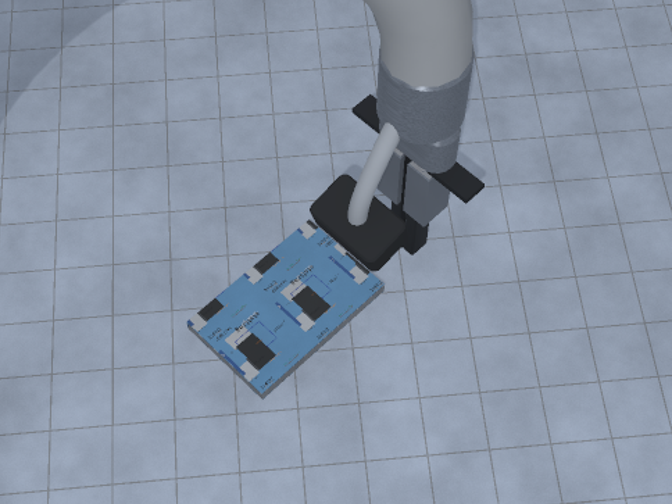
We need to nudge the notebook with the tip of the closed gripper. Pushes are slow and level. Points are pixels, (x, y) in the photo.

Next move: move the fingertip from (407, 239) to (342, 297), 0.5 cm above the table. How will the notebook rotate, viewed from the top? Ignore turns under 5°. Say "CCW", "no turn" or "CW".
CW
